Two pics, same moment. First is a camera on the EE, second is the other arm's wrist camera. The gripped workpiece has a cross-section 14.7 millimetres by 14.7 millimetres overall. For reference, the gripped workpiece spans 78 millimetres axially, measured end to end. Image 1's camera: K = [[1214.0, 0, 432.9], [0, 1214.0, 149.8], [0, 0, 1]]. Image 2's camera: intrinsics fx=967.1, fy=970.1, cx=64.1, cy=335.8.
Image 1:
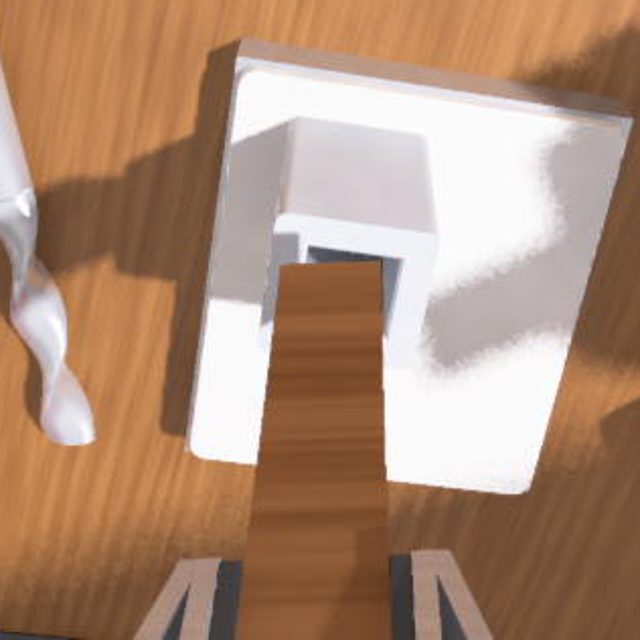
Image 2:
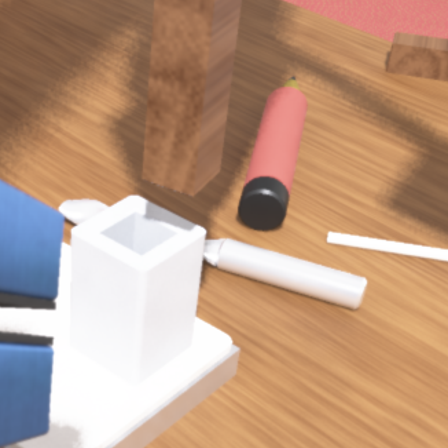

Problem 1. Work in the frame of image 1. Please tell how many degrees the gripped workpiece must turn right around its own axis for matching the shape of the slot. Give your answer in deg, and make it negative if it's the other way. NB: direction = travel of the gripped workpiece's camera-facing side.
11
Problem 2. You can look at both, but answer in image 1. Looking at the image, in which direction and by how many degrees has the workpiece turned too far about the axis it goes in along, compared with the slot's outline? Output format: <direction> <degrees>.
counterclockwise 11
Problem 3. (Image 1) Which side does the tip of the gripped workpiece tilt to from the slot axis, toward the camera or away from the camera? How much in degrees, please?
0 deg
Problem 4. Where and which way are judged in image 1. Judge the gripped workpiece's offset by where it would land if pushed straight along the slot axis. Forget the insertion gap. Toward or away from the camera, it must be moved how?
Away from the camera
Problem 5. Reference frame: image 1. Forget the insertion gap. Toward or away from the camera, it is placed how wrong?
Too much toward the camera
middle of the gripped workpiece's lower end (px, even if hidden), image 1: (332, 303)
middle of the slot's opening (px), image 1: (347, 294)
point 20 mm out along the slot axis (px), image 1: (345, 362)
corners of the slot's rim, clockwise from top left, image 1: (307, 247), (400, 260), (384, 338), (294, 326)
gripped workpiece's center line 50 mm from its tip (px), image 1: (322, 539)
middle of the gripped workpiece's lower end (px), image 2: (181, 177)
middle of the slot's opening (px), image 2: (138, 231)
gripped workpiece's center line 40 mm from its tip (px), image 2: (195, 25)
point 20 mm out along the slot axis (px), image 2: (143, 166)
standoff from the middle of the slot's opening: 1.9 cm
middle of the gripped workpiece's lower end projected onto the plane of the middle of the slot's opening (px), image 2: (174, 240)
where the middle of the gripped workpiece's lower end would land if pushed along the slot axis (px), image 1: (335, 240)
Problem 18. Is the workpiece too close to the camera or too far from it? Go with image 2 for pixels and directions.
Too close
